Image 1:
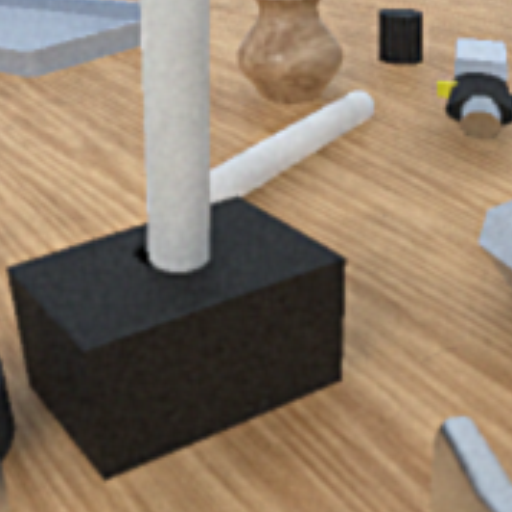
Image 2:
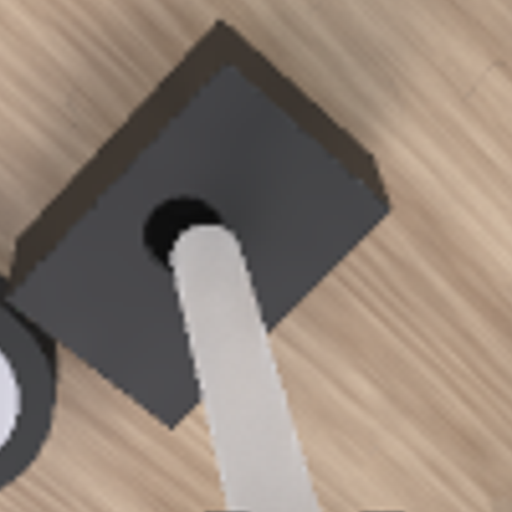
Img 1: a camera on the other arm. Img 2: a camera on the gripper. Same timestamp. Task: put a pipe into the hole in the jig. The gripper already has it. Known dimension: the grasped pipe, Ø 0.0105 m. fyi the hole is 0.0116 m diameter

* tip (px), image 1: (178, 255)
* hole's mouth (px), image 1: (167, 250)
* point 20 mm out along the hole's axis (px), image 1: (157, 144)
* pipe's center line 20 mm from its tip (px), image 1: (177, 151)
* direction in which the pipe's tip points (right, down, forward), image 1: [0.02, 0.74, 0.67]
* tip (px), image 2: (206, 256)
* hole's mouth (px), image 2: (184, 235)
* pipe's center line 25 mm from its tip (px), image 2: (227, 335)
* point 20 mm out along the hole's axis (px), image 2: (186, 286)
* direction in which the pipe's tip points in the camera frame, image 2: [-0.16, -0.51, 0.84]
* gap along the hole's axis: 0.8 mm
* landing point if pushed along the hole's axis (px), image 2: (206, 254)
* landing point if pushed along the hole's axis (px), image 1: (179, 259)
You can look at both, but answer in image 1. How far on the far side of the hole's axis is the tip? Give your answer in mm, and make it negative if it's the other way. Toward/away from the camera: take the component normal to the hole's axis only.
-4.0
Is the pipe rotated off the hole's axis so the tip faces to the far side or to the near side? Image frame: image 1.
far side
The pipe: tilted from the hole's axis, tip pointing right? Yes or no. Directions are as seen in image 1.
no
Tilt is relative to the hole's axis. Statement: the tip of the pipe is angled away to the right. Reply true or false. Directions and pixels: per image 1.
false
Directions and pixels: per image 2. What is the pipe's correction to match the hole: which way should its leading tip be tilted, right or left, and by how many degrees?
Right, 5 degrees
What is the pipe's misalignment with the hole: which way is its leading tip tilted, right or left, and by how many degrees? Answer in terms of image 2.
Left, 5 degrees
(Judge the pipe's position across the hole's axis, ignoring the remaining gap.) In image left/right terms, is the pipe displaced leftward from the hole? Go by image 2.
No
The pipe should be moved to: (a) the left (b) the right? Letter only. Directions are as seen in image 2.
a
